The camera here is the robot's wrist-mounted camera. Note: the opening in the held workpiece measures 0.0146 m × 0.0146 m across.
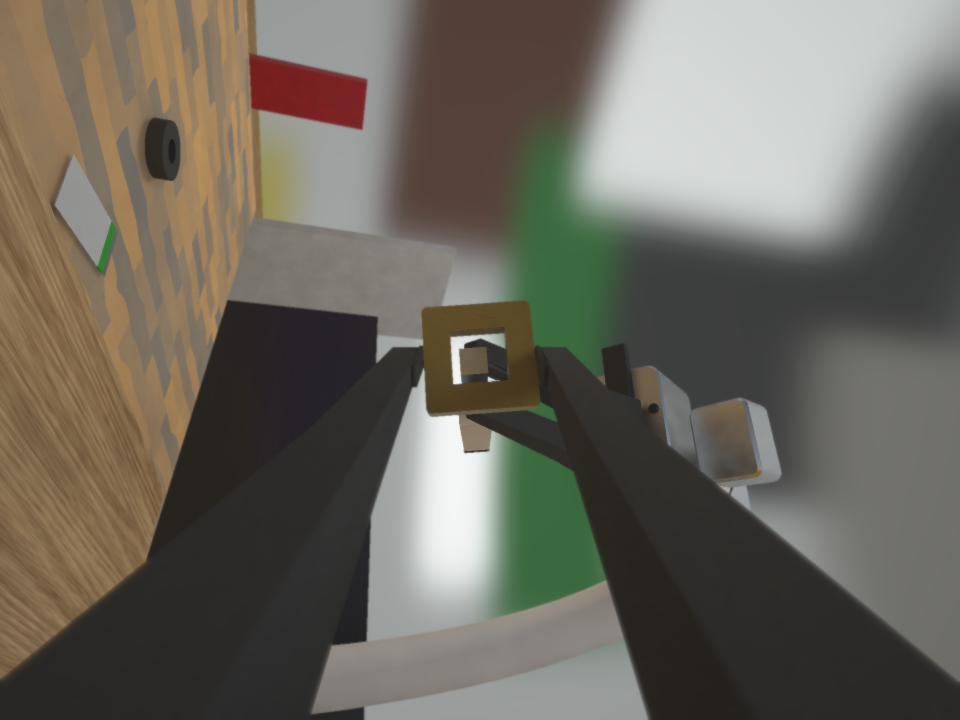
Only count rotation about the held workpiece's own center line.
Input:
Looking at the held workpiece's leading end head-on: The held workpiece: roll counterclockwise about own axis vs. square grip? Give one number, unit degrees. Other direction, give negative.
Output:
-4.5
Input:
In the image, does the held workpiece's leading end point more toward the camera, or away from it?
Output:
Away
